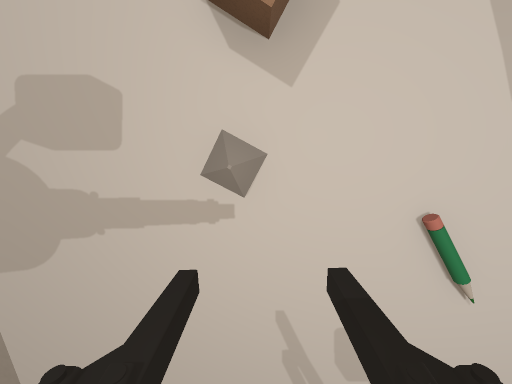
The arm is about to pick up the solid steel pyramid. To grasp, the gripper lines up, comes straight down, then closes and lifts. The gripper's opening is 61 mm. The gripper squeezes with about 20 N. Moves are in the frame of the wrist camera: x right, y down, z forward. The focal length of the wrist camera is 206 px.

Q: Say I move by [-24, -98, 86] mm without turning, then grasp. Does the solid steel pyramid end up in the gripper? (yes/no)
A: no

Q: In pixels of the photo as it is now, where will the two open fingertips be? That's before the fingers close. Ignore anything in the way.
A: [198, 130] and [267, 128]

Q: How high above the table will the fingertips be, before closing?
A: 9 mm
